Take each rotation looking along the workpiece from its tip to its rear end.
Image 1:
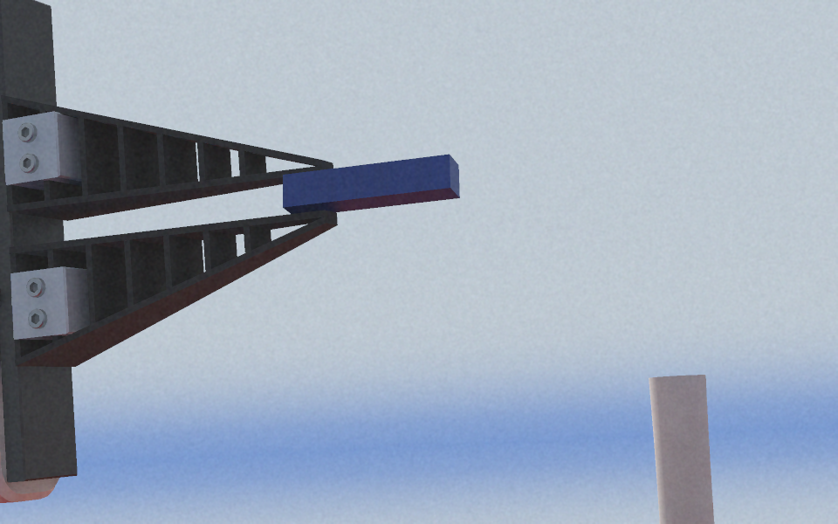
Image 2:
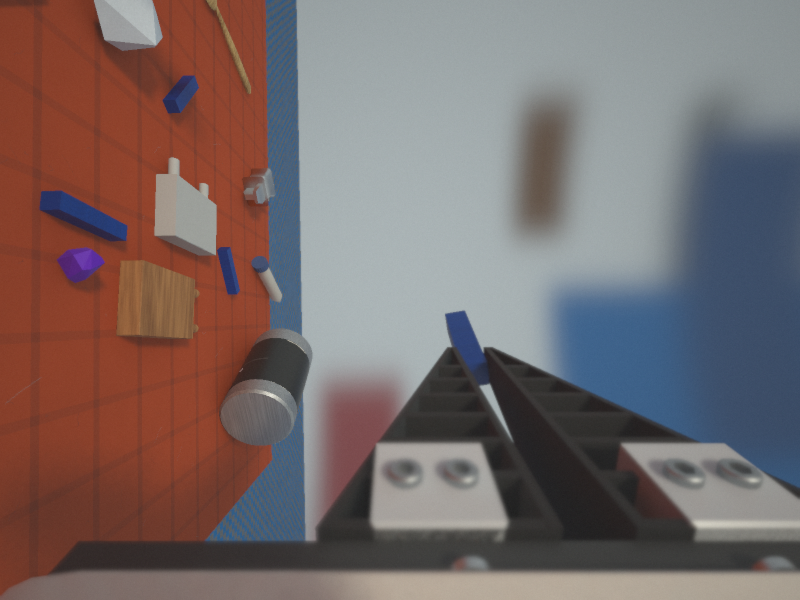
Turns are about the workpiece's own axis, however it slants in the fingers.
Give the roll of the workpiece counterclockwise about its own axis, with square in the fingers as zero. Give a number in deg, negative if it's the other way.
-10
